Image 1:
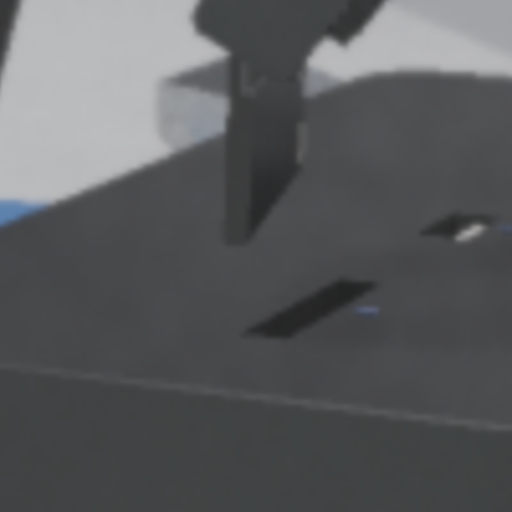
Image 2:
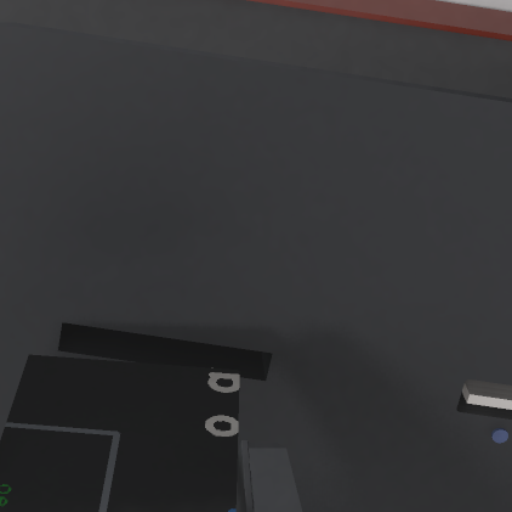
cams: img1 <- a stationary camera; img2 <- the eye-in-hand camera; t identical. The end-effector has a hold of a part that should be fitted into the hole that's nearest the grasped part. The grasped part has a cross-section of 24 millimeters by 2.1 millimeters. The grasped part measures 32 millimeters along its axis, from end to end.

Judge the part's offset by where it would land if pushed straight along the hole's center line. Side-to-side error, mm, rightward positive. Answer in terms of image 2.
-3.7 mm

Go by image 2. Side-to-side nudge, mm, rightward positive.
3.7 mm

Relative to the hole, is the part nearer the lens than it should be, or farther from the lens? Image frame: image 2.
Nearer

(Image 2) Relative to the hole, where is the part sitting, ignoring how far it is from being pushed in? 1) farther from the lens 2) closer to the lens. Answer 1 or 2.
2

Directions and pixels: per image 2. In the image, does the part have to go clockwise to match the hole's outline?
Yes.

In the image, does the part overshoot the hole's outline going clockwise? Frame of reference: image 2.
No.

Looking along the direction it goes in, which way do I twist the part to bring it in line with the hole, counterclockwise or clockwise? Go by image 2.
Twist it 9° clockwise.

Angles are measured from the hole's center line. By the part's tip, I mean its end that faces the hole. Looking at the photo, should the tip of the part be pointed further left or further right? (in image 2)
It should be pointed further left.

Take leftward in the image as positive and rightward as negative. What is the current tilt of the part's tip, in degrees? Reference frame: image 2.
-5°

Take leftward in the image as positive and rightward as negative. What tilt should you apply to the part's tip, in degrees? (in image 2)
5°
